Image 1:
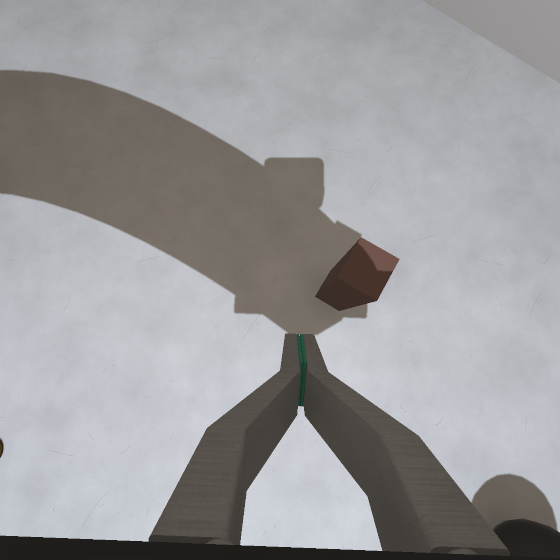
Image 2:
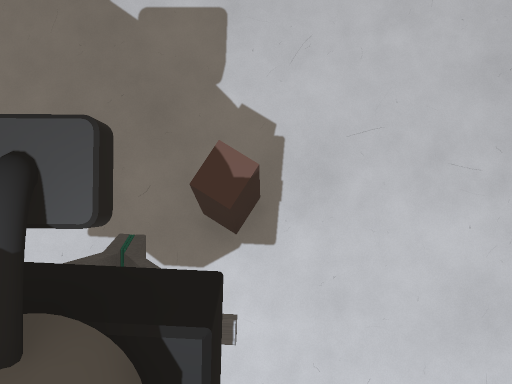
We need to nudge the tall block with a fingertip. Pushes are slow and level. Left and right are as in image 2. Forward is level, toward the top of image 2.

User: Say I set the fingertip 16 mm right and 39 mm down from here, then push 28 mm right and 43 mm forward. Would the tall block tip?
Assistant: Yes
